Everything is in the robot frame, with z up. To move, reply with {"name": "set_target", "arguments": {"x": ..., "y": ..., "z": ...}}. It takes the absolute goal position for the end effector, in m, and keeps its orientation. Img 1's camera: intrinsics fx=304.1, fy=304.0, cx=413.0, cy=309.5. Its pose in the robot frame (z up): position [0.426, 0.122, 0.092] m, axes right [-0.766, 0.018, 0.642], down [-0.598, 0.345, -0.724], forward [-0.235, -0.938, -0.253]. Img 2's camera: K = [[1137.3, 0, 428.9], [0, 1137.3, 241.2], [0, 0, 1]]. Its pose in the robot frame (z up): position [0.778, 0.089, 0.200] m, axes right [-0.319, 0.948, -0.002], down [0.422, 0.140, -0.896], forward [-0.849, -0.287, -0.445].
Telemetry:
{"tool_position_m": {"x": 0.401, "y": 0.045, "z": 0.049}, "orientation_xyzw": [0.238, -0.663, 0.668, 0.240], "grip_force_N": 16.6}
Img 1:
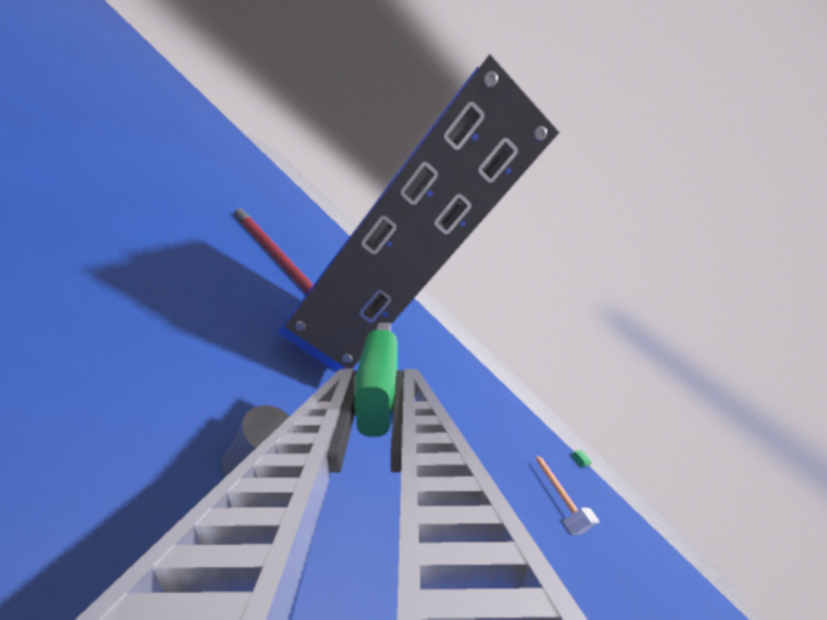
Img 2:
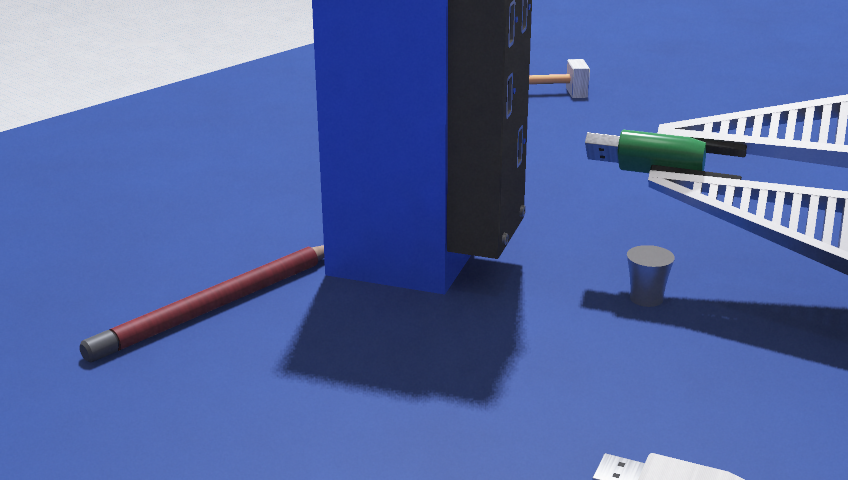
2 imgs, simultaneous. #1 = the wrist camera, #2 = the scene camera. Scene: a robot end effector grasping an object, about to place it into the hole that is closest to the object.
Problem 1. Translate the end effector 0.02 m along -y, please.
{"name": "set_target", "arguments": {"x": 0.401, "y": 0.025, "z": 0.049}}
